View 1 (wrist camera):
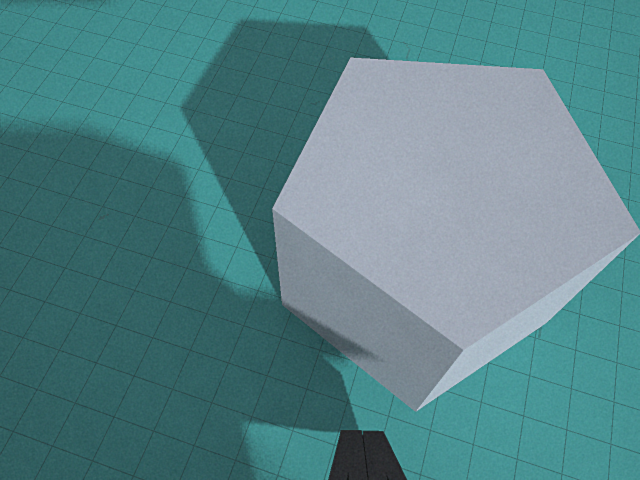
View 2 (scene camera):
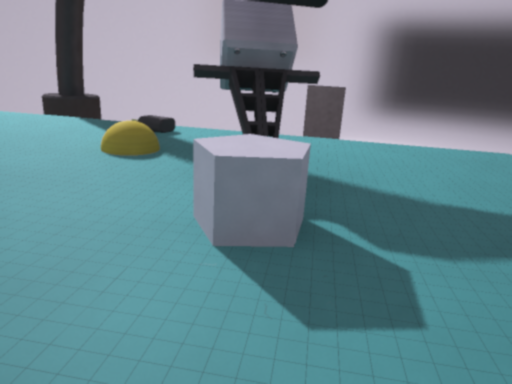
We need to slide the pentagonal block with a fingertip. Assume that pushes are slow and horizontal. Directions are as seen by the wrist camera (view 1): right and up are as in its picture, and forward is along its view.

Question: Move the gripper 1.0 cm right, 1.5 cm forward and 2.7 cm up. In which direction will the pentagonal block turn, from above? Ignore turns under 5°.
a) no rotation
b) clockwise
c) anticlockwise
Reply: a
